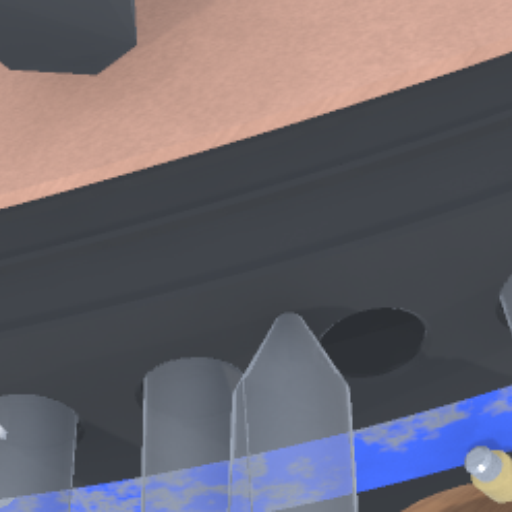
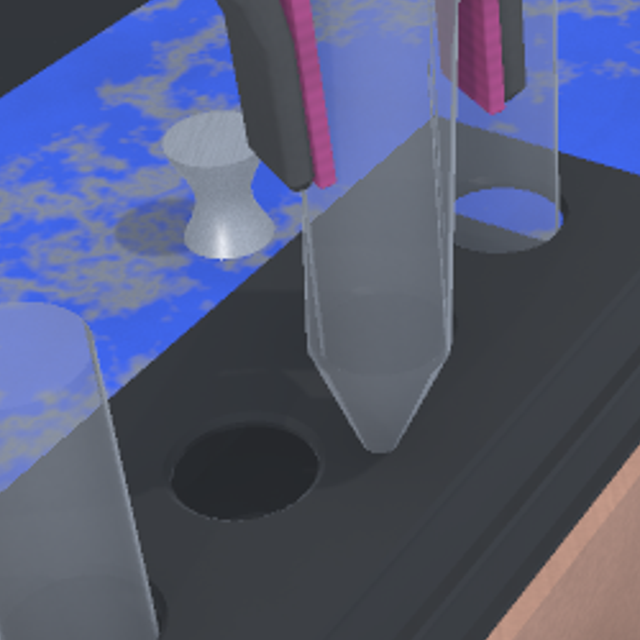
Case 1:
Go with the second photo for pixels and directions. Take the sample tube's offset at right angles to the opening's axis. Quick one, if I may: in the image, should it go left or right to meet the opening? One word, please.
left
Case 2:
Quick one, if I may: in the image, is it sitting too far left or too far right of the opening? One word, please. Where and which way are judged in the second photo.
right
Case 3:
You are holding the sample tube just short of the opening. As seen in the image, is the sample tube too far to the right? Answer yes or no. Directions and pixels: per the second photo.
Yes
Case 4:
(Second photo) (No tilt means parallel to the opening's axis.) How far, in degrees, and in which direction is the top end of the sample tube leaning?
4° to the right
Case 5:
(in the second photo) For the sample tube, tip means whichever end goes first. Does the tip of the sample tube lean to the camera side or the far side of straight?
It leans to the camera side, by 2°.
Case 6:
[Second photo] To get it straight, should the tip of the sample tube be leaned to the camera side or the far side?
Lean it 2° to the far side.
